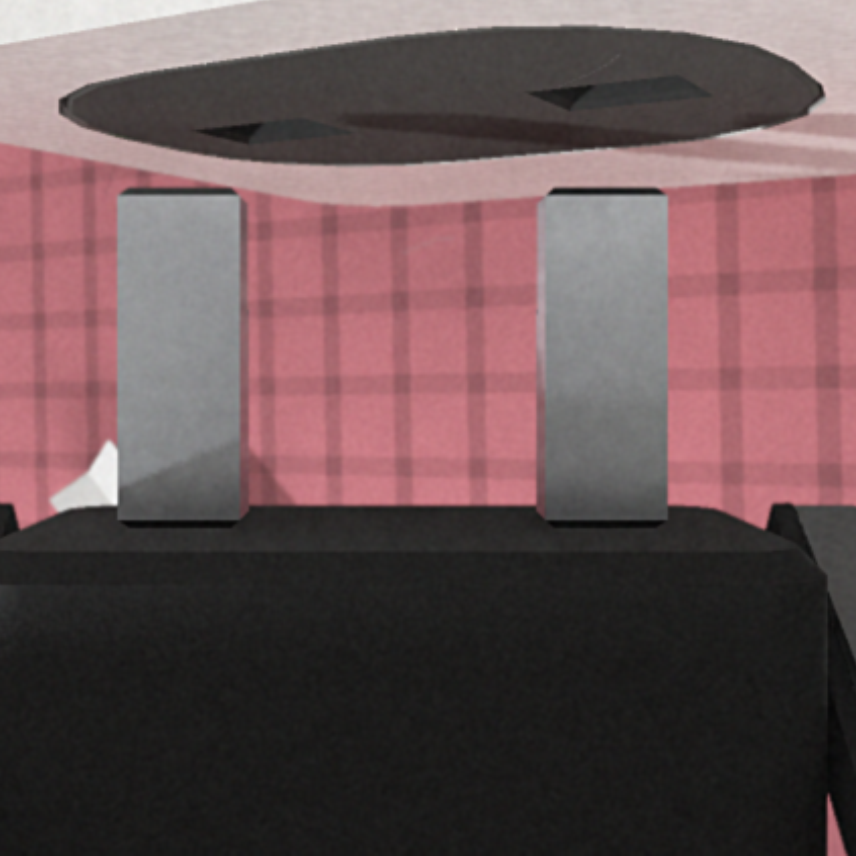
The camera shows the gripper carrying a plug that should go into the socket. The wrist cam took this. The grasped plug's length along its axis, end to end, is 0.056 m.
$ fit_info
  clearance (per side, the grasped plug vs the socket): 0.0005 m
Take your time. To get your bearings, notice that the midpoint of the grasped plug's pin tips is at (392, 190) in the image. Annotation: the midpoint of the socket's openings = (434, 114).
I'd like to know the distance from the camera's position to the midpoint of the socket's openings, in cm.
7.6 cm

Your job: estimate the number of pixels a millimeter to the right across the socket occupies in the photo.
17.8

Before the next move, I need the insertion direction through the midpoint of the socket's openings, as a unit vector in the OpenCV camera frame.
[0.00, -1.00, 0.00]

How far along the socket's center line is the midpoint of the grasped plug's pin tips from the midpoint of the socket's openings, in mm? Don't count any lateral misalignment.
4.8 mm

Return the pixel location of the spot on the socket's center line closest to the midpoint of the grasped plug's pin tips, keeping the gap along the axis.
(434, 200)

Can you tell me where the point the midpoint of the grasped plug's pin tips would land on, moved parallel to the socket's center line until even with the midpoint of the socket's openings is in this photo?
(392, 99)

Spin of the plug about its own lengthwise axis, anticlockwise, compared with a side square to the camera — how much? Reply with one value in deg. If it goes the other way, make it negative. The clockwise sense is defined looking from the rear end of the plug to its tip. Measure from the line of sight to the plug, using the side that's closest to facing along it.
0

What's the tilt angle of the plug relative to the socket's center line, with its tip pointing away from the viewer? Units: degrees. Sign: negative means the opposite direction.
0

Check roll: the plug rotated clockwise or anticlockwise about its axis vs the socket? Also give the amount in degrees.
Clockwise, 30 degrees

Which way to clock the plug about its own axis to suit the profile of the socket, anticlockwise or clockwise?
Anticlockwise

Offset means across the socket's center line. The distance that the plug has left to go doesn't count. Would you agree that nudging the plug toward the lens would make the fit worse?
Yes

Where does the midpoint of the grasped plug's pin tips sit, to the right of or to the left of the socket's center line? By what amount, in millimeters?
Left, 2.3 mm

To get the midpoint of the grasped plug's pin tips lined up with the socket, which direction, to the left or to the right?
Right

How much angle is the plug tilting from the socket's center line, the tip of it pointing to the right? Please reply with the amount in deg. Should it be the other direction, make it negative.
0
